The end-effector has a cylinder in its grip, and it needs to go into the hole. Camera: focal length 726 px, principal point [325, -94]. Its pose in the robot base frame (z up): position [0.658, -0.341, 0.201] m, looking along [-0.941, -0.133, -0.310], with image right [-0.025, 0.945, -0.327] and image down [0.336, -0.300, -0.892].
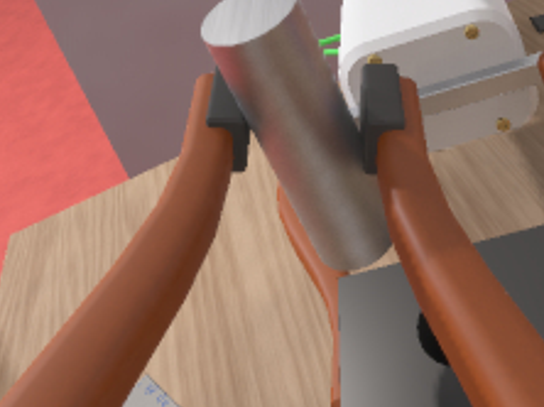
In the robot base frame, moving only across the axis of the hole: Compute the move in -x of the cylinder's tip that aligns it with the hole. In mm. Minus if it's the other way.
-4
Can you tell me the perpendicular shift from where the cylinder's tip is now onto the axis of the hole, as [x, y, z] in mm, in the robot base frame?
[3.6, 11.1, -0.1]
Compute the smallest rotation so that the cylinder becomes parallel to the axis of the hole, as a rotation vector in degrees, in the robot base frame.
[0, 0, 0]
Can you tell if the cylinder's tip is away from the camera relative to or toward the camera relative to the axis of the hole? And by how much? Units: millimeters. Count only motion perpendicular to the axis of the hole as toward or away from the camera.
6 mm away
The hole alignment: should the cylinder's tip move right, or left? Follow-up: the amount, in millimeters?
10 mm right
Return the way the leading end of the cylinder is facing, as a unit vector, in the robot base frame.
[-0.10, 0.02, -1.00]
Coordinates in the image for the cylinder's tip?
[356, 231]
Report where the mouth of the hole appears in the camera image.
[458, 323]
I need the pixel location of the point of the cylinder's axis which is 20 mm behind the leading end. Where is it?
[316, 150]
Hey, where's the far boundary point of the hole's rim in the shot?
[441, 288]
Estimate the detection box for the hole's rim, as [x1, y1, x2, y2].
[417, 283, 501, 366]
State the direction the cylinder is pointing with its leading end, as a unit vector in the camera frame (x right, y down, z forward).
[0.35, 0.85, 0.40]
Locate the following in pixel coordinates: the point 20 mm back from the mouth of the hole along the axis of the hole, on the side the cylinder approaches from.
[427, 251]
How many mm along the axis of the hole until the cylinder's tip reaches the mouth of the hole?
25 mm
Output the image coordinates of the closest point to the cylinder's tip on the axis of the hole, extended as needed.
[418, 232]
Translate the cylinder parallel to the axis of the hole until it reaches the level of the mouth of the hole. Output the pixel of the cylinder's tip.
[399, 319]
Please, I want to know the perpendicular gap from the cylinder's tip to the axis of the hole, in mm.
12
